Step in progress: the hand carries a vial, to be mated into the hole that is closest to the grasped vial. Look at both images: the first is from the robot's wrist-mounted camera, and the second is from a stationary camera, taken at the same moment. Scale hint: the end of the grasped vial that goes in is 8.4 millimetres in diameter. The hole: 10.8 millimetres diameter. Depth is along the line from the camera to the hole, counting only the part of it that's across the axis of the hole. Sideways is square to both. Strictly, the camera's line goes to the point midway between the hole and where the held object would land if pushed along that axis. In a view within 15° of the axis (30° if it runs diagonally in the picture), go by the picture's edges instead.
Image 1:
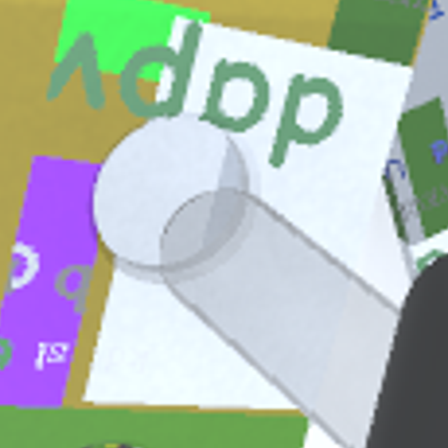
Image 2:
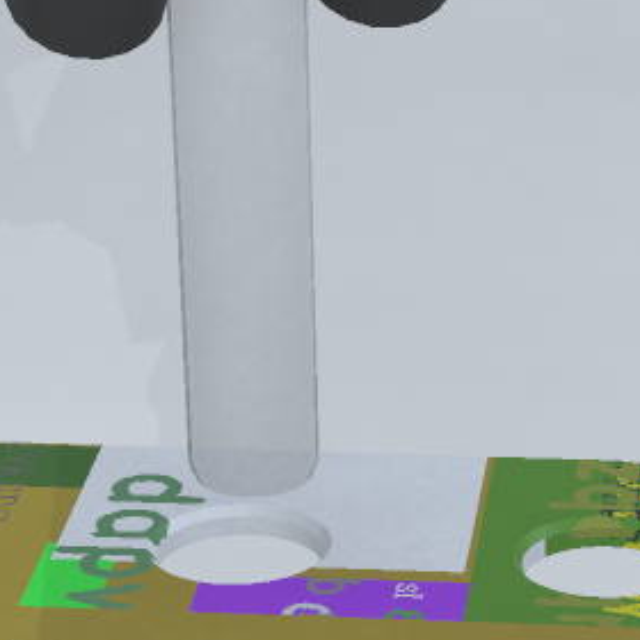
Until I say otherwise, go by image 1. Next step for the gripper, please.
Shift the vial 1.0 mm toward the viewer. Then push it straight in.
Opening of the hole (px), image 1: (177, 200)
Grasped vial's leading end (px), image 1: (214, 244)
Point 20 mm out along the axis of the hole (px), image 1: (330, 327)
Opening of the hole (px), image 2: (238, 543)
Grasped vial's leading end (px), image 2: (254, 472)
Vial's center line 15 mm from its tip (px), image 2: (246, 249)
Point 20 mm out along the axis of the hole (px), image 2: (226, 249)
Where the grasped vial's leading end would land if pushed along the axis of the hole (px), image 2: (257, 540)
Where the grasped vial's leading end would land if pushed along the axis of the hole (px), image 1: (181, 216)
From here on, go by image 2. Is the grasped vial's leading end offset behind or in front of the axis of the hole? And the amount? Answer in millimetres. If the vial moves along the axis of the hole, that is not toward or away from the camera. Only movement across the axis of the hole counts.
0.3 mm behind
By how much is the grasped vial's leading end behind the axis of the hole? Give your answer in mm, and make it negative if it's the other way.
0.3
